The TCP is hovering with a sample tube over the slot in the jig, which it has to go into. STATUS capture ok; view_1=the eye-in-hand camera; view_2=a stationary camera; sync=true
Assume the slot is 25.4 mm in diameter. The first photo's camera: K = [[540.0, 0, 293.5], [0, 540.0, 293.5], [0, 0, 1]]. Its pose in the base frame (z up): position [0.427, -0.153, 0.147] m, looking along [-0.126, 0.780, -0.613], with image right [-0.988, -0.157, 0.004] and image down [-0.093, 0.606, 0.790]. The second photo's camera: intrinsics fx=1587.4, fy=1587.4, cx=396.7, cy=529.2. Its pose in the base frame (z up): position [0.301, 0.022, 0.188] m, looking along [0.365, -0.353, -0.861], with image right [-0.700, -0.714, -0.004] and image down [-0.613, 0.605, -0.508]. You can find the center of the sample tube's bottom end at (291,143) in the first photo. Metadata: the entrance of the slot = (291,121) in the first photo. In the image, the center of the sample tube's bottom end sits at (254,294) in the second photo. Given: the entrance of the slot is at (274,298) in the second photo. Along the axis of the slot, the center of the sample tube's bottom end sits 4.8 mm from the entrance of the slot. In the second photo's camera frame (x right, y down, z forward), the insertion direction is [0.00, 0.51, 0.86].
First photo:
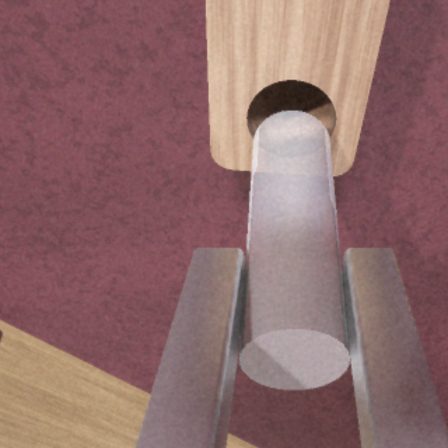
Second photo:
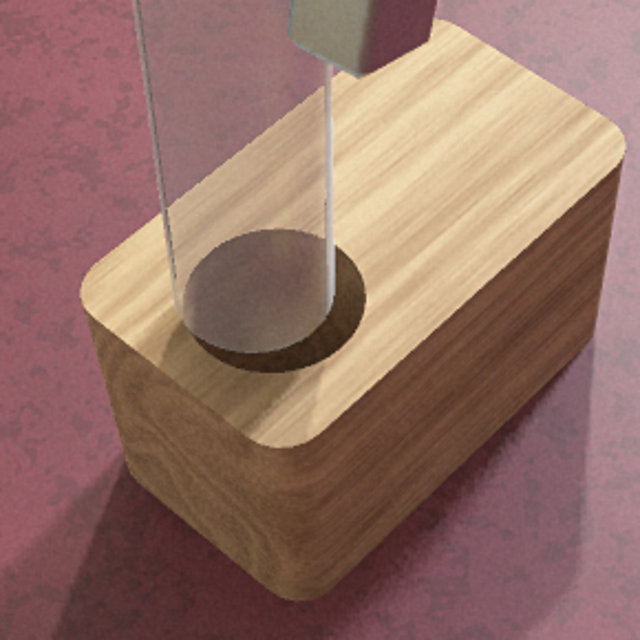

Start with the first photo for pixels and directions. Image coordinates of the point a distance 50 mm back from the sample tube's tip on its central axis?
(293,272)
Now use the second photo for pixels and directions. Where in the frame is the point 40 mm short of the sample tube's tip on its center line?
(237,62)
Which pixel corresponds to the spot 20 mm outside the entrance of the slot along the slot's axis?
(263,199)
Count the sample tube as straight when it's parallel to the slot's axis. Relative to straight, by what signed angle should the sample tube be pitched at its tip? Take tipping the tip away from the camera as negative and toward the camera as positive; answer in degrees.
-2°
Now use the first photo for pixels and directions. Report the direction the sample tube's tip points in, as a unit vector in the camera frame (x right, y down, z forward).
[-0.01, -0.76, 0.65]
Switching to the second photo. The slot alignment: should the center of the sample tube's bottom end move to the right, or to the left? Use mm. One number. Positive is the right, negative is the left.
3
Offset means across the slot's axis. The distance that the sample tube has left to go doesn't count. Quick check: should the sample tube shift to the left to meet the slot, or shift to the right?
It should shift to the right.
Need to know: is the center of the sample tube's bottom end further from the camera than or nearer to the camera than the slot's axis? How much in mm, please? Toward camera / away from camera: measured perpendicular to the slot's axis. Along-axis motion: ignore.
nearer, 3 mm
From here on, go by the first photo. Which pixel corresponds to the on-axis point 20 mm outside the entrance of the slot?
(291,166)
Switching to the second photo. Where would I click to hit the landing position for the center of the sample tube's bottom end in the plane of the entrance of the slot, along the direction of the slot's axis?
(257,316)
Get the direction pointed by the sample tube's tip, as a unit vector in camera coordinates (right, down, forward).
[-0.03, 0.54, 0.84]
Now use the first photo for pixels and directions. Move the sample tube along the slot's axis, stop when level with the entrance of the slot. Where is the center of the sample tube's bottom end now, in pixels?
(291,132)
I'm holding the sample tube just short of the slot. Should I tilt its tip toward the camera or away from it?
Toward the camera.
